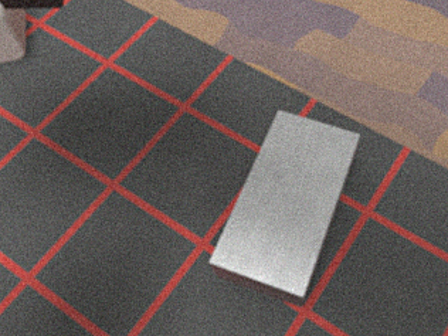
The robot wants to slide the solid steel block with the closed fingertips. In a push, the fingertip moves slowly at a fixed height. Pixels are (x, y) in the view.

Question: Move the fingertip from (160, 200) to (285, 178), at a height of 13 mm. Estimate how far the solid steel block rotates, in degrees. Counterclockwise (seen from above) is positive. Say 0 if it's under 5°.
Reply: -24
